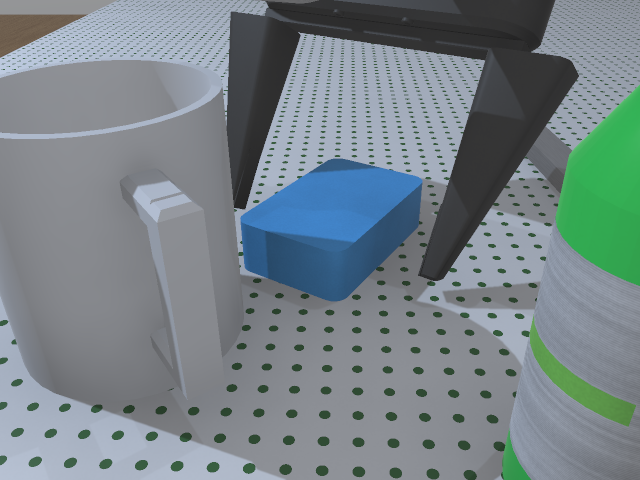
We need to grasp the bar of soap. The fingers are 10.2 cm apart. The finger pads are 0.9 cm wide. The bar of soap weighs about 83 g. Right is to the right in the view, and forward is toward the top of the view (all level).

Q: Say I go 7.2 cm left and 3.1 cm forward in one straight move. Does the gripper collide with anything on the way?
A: Yes.
